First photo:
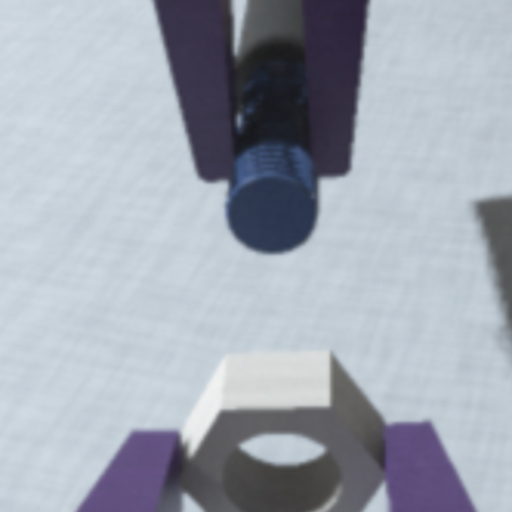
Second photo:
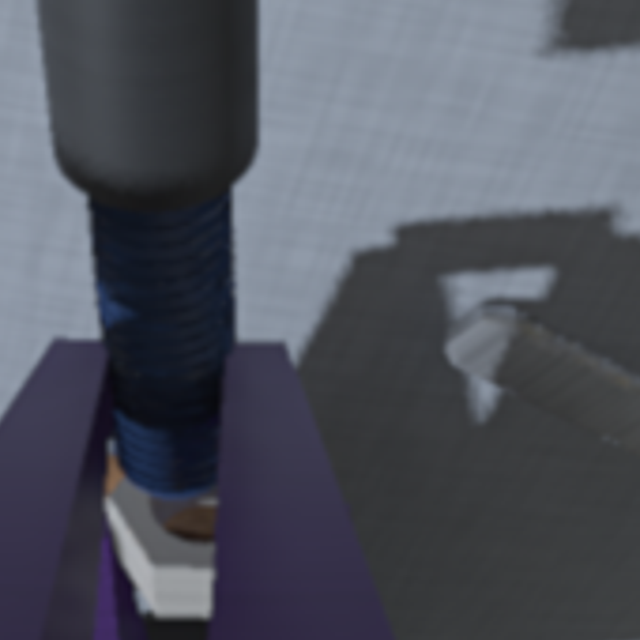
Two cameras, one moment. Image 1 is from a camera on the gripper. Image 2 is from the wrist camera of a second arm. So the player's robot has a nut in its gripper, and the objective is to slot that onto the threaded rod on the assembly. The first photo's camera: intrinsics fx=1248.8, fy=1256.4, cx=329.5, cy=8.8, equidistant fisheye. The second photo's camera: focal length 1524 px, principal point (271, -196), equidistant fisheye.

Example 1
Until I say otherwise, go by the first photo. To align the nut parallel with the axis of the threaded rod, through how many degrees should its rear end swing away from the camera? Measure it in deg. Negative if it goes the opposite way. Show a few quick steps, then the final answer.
If it were straight, the nut would be seen about 38° from end-on
It's seen about 38° from end-on
Its rear end leans 38 - 38 = 0°
=> 0
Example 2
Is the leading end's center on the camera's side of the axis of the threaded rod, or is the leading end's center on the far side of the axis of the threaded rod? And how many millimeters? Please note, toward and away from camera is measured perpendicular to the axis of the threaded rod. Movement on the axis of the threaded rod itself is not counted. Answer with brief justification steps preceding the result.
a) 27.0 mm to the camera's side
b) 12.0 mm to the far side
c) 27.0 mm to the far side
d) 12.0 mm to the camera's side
The first photo: leading end at (284, 421), threaded rod at (271, 216)
The second photo: leading end at (205, 498), threaded rod at (176, 451)
Let g be the gap along the axis, d the offset away from the first photo's camera, and s the offset to the right in the first photo
s ≈ 3.1 mm
In the first photo it looks 22.7 mm out along the axis: 0.48 g + 0.88 d - 0.02 s = 22.7
In the second photo it looks 5.6 mm out along the axis: 0.6 g - 0.8 d - 0.02 s = 5.6
Solving: g = 25.4 mm, d = 12.0 mm
=> b
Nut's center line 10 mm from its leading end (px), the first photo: (281, 479)
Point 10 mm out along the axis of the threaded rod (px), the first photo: (268, 256)
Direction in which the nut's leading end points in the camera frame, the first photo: [0.00, -0.32, 0.95]
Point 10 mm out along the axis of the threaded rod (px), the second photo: (181, 510)
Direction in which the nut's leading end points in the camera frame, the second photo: [0.00, -0.87, -0.49]
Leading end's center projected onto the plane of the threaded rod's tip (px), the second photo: (198, 354)
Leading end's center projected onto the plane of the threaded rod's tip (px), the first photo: (290, 299)
